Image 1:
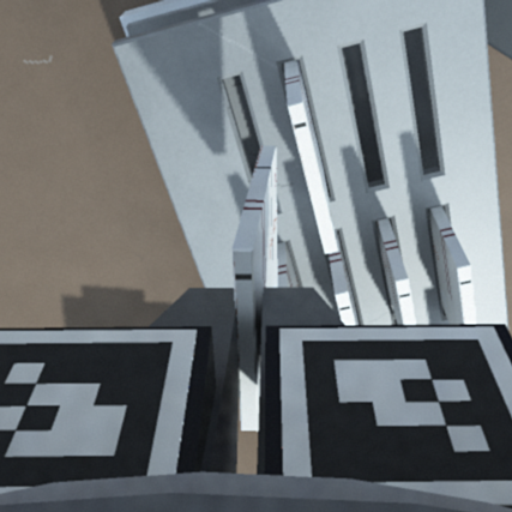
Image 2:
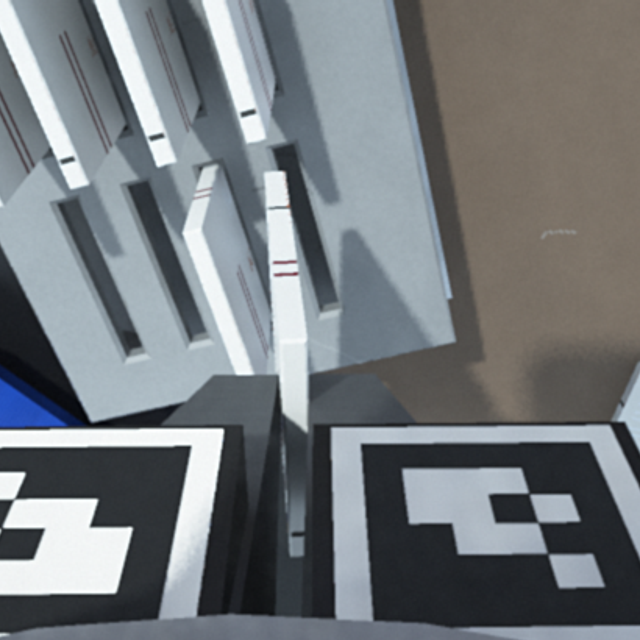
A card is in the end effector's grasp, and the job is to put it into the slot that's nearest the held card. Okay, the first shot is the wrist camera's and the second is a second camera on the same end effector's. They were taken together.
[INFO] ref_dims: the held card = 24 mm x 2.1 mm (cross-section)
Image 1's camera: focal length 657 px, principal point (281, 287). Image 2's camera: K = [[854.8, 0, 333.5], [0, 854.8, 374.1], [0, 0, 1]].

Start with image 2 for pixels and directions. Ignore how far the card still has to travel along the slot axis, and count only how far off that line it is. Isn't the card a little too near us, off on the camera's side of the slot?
Yes

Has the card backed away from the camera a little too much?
No

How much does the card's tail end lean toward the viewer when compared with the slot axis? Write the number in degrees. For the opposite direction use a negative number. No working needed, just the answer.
-3

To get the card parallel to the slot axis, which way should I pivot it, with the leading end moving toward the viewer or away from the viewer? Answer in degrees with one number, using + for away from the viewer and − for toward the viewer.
+3

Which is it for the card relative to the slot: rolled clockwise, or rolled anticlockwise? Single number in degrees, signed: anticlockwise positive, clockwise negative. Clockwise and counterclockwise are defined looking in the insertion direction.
-14

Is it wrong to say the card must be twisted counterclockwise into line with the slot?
No

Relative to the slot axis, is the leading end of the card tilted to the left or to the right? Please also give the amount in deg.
Left, 5 deg

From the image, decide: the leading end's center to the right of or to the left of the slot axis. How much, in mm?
Left, 3 mm

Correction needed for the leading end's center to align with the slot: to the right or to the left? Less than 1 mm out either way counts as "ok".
Right
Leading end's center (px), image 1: (270, 223)
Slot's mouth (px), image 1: (251, 149)
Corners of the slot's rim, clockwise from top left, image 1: (221, 80), (239, 75), (277, 210), (262, 214)
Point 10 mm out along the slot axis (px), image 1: (250, 173)
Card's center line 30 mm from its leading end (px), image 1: (248, 337)
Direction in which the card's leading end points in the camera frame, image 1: [0.06, -0.51, 0.86]
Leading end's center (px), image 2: (279, 271)
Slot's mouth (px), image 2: (308, 235)
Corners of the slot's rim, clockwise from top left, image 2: (271, 150), (293, 144), (340, 311), (320, 315)
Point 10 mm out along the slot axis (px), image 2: (307, 268)
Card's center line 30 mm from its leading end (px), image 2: (296, 444)
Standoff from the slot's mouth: 19 mm
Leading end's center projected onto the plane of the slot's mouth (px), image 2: (284, 206)
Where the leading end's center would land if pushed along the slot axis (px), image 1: (269, 171)
